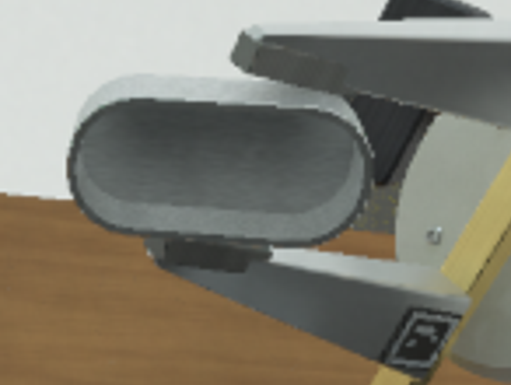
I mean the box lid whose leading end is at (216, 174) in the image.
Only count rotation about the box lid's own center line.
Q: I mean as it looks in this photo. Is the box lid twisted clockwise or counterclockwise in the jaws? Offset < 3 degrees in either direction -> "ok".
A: counterclockwise
